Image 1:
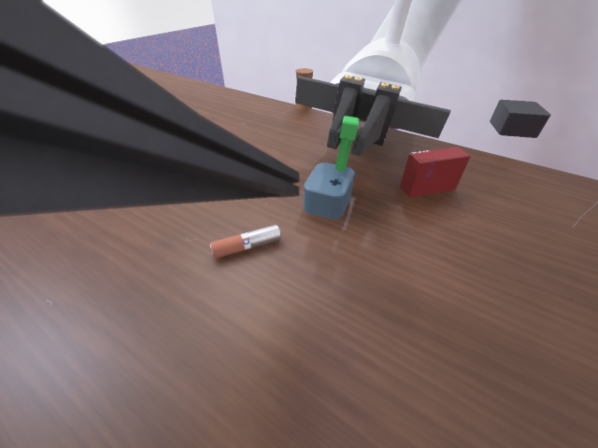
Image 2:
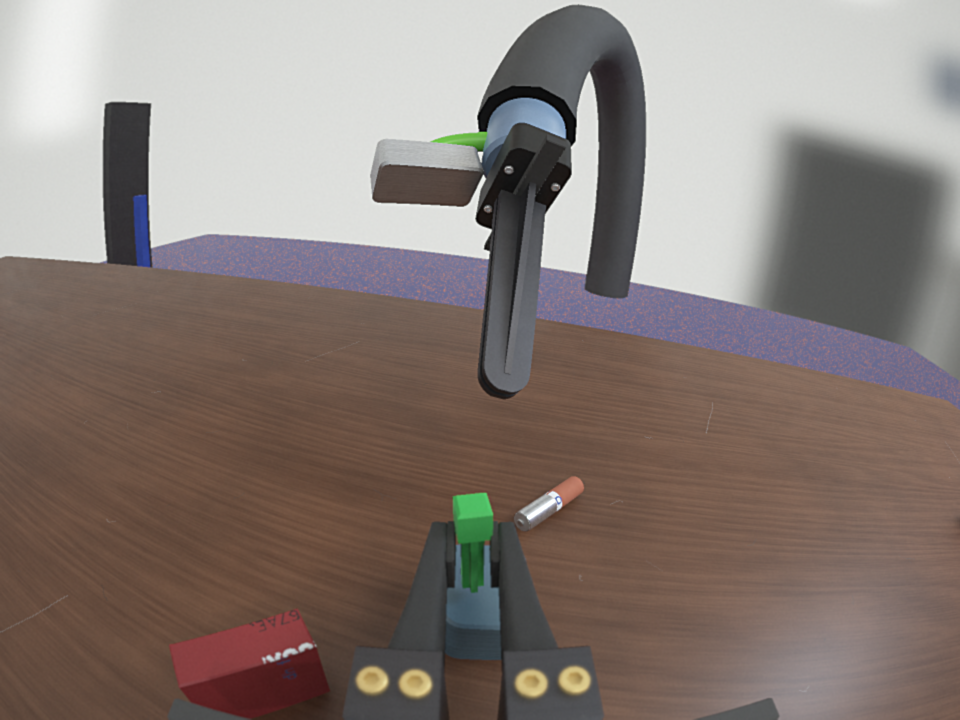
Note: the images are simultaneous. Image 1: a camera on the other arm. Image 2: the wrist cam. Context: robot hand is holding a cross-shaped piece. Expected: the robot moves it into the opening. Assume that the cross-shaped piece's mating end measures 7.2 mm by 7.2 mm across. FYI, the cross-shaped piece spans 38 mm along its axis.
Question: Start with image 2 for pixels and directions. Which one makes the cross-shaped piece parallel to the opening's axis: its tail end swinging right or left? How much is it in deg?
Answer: Right, 5 degrees

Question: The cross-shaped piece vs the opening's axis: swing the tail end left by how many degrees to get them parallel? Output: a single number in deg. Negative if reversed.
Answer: -5

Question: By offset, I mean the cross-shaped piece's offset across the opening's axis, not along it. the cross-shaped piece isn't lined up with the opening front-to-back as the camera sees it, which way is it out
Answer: forward, toward the camera

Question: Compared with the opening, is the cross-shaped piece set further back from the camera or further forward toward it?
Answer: Further forward

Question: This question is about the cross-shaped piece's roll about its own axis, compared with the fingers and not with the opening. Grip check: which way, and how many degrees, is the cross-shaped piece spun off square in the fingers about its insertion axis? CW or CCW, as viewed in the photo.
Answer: CCW 10°

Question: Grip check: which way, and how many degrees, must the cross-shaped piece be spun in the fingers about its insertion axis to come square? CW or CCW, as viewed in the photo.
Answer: CW 10°

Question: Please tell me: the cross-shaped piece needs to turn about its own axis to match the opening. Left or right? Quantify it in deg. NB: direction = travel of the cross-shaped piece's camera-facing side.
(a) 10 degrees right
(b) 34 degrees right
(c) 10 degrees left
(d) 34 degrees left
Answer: c

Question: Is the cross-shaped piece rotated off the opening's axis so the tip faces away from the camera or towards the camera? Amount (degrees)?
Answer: Away, 1 degree
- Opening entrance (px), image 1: (335, 182)
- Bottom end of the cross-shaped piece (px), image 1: (340, 169)
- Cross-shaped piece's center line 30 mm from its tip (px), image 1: (348, 130)
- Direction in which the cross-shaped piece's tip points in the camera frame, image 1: [-0.09, 0.72, 0.69]
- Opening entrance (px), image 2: (471, 571)
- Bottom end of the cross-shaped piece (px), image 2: (472, 584)
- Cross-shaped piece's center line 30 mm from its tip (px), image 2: (472, 522)
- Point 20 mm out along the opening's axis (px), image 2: (477, 533)
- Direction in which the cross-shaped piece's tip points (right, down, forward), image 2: [-0.01, 0.92, 0.40]
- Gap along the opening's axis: 4.9 mm
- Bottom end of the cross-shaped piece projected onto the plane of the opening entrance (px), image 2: (471, 593)
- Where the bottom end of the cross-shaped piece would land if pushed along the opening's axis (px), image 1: (339, 175)
